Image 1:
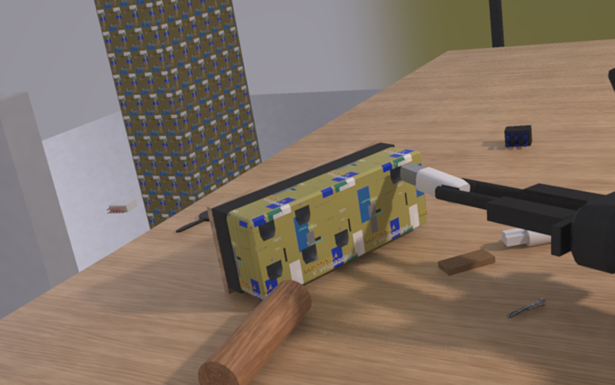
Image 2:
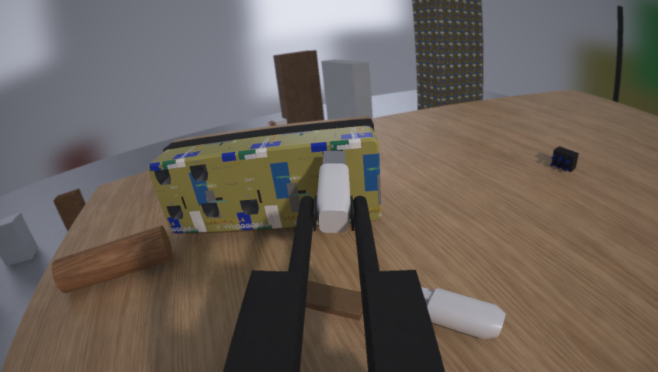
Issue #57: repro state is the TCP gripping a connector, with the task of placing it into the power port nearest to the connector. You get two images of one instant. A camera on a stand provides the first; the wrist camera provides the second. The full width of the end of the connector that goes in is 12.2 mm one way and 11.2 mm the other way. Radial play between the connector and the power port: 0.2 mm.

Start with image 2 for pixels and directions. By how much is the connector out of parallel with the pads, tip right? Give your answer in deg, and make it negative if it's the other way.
+1
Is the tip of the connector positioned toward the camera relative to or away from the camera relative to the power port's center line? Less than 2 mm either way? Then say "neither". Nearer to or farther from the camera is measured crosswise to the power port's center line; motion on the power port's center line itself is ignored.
Toward
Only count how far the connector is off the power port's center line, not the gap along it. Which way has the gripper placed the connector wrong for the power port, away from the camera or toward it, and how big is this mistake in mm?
Toward the camera, 3.7 mm.
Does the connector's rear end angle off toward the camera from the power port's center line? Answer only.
No
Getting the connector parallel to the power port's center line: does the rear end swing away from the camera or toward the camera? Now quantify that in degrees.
Toward, 8 degrees
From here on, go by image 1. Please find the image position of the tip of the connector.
(406, 171)
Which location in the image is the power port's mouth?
(396, 175)
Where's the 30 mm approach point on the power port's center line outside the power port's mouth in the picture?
(426, 181)
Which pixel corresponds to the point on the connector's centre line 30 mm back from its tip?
(436, 183)
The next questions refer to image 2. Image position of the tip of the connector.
(334, 159)
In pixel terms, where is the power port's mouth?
(333, 159)
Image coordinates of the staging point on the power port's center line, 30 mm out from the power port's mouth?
(333, 180)
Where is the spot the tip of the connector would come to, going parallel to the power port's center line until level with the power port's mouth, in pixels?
(334, 153)
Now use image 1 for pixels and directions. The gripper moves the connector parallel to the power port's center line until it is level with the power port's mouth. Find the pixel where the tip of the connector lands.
(396, 170)
